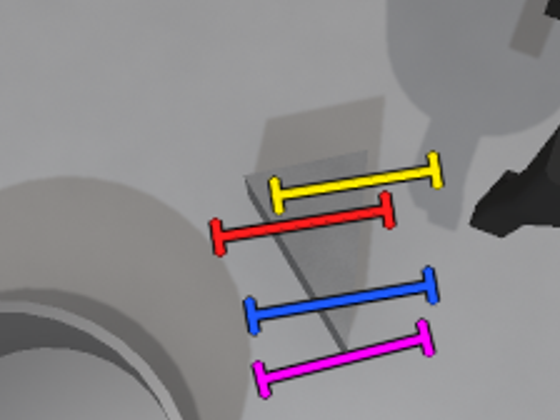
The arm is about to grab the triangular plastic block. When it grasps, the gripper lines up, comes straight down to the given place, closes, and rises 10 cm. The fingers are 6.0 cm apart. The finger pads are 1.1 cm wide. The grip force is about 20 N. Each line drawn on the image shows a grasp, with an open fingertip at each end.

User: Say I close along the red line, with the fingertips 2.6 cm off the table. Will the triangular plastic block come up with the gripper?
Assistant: Yes
